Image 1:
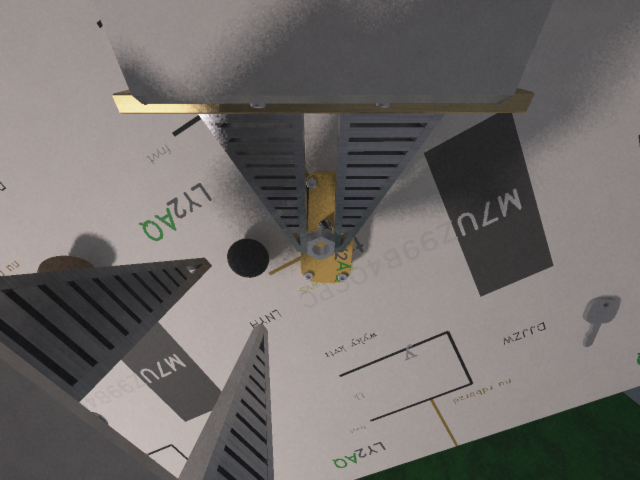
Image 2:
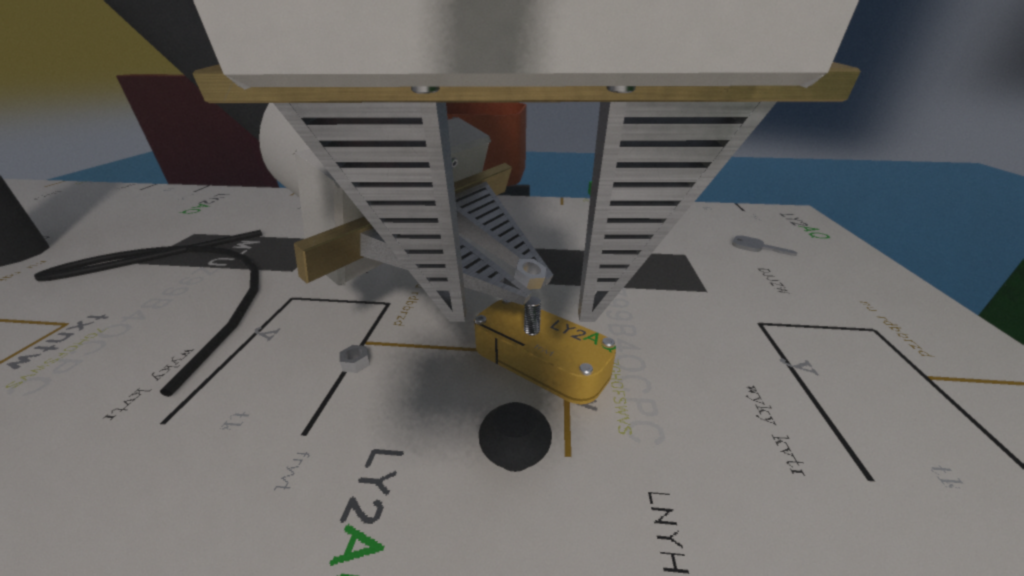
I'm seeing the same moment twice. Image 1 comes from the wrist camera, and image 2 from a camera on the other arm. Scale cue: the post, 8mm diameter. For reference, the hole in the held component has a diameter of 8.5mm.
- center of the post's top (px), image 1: (325, 235)
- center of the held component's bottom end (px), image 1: (320, 240)
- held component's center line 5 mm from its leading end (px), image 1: (320, 246)
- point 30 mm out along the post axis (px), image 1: (327, 257)
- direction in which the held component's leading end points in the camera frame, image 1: [-0.02, -0.60, 0.80]
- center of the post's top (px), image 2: (532, 300)
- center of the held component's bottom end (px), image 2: (527, 279)
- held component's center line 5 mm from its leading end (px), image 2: (530, 271)
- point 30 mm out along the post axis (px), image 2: (534, 242)
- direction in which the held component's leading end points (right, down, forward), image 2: [-0.27, 0.72, 0.64]
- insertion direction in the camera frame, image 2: [0.00, 0.84, 0.54]
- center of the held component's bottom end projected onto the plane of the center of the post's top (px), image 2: (526, 302)
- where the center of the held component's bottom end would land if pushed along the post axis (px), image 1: (320, 232)
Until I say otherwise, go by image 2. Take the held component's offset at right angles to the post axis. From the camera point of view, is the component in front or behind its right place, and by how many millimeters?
In front, 1 mm
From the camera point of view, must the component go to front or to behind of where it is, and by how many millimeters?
To behind, 1 mm
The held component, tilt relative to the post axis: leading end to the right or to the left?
left
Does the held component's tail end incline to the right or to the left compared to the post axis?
right
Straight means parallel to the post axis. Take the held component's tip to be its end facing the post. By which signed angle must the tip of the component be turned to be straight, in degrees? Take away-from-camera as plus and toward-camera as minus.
-8°
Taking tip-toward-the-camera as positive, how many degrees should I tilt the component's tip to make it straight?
8 degrees
